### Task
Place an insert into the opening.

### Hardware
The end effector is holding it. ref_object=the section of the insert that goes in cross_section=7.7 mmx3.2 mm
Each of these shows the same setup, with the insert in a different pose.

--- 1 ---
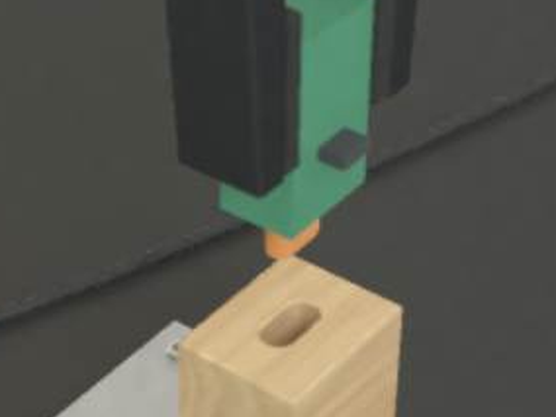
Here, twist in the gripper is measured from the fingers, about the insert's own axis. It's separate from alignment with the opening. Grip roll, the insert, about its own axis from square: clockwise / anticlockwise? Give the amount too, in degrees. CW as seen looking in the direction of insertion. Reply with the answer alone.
0 degrees

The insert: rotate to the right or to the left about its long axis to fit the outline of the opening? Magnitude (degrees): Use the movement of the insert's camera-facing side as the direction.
0 degrees

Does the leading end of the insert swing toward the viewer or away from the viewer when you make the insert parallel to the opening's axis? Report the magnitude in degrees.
0 degrees

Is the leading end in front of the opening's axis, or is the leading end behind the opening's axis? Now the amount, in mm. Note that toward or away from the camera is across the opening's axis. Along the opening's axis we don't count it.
0.0 mm

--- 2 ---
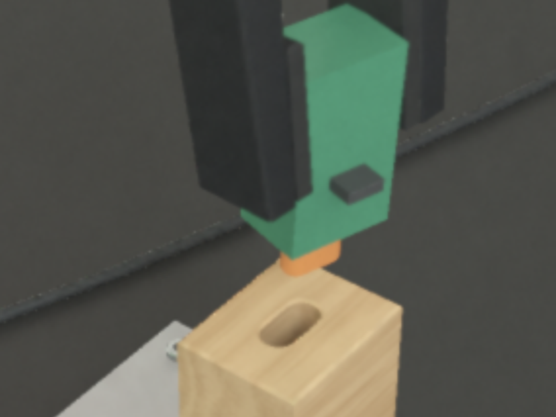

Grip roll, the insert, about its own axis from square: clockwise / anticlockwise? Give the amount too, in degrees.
9 degrees clockwise

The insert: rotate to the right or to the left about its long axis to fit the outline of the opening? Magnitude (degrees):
16 degrees right

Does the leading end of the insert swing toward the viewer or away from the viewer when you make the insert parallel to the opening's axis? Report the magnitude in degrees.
1 degree toward

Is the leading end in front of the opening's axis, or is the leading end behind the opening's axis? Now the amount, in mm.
3.9 mm behind

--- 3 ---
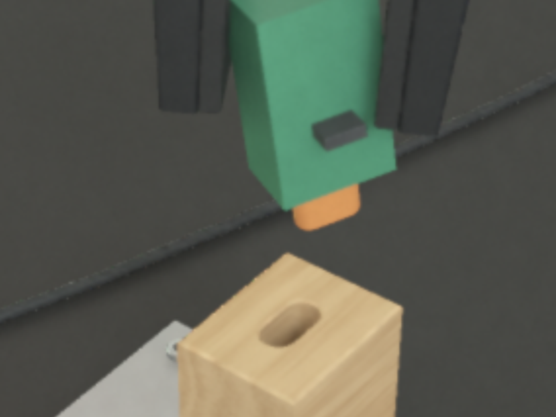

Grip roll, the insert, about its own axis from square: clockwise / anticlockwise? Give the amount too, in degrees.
30 degrees anticlockwise

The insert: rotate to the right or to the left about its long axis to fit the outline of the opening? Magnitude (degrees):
28 degrees right

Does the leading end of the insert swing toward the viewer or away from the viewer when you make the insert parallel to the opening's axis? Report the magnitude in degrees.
0 degrees

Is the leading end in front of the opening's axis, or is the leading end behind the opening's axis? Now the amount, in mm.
4.4 mm behind

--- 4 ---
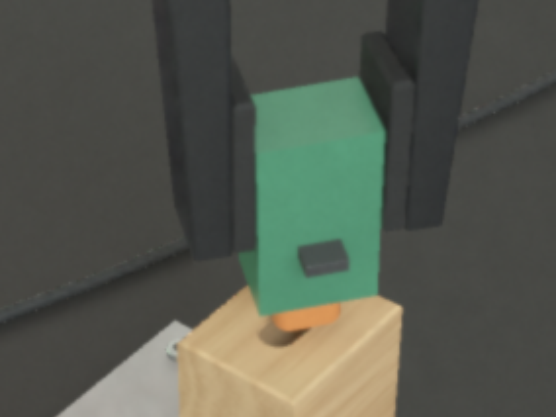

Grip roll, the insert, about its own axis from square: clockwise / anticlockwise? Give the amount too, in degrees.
0 degrees

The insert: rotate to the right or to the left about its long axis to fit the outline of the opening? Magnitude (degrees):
39 degrees right

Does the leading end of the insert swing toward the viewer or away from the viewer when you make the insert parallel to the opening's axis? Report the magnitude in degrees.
4 degrees toward

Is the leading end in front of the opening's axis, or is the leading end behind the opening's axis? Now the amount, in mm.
0.2 mm in front

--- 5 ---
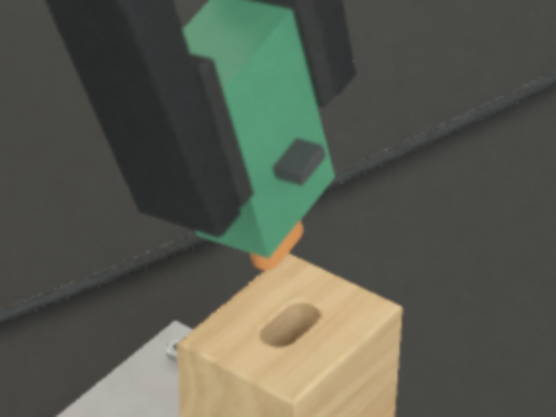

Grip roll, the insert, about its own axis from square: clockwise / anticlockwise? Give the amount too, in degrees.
0 degrees

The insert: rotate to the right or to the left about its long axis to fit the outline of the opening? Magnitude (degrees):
3 degrees left

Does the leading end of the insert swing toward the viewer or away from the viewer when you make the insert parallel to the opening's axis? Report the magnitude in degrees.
7 degrees toward

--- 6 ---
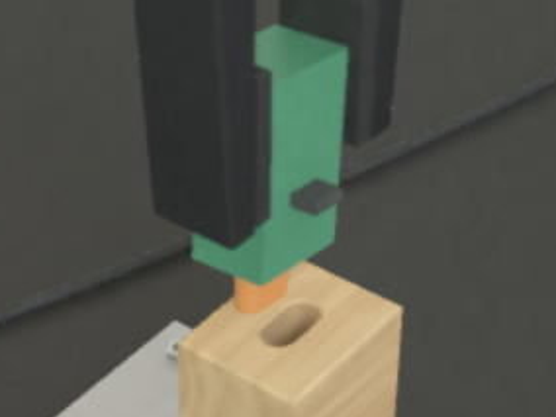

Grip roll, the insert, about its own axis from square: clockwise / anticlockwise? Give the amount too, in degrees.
0 degrees

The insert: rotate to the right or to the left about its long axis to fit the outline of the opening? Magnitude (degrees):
0 degrees

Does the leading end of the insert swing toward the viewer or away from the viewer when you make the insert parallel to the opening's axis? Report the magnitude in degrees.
9 degrees away

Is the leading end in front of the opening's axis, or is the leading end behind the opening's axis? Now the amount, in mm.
2.8 mm in front

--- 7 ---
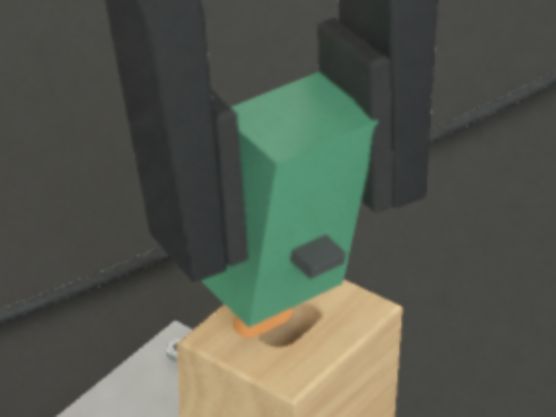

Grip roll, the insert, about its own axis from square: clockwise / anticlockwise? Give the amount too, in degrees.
10 degrees anticlockwise

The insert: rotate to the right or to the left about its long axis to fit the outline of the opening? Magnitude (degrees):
14 degrees right

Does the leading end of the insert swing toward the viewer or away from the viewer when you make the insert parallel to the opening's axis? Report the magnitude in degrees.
4 degrees toward

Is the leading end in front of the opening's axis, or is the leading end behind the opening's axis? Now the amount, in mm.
2.1 mm in front

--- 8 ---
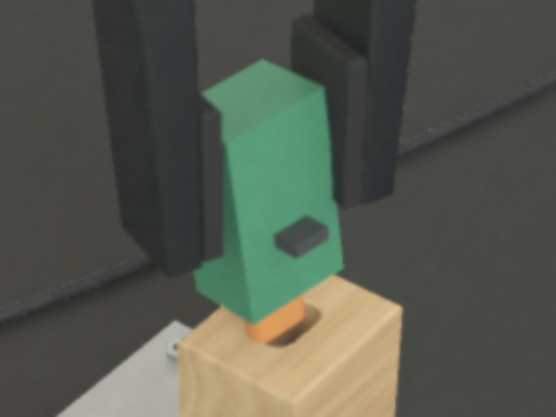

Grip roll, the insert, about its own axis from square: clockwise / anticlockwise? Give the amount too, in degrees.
10 degrees anticlockwise

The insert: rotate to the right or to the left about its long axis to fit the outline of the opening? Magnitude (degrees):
11 degrees right

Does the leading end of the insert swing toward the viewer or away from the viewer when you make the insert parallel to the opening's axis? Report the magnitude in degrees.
3 degrees away

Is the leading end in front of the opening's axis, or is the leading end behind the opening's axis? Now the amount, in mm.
3.6 mm in front
